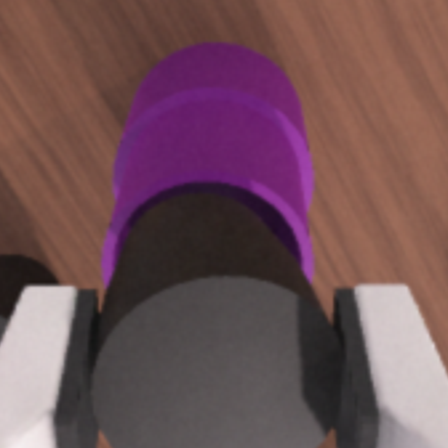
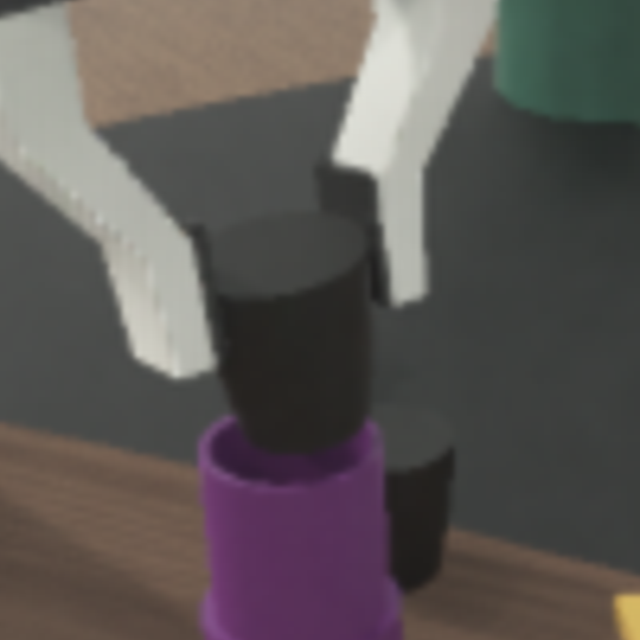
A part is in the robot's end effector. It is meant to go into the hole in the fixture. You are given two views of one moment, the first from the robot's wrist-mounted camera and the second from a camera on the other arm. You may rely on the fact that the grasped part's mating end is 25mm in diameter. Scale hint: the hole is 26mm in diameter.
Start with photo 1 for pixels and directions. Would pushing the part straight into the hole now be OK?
No. Tilt the part's rear end 6.7 degrees left, pivoting on its leading end. Shift the part 1.2 mm right and 3.5 mm away from the camera. Then push it straight in.
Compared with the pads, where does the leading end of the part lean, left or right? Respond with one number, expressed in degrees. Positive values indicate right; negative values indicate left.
-5.4
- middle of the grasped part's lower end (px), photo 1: [198, 264]
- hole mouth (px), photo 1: [207, 268]
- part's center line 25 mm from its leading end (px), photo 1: [216, 368]
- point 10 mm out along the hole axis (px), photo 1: [204, 304]
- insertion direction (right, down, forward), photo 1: [0.03, -0.43, 0.90]
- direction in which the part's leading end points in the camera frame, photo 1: [-0.09, -0.42, 0.90]
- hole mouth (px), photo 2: [290, 443]
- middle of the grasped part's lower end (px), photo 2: [305, 418]
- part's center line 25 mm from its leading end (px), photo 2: [281, 277]
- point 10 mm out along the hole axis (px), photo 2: [286, 387]
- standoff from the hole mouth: 5.7 mm
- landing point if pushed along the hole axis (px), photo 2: [307, 450]
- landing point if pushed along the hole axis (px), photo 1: [199, 244]
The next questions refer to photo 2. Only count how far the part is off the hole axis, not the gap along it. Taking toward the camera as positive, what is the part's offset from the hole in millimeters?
2.6 mm
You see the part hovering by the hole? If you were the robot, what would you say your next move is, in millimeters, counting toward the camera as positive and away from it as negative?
-2.6 mm
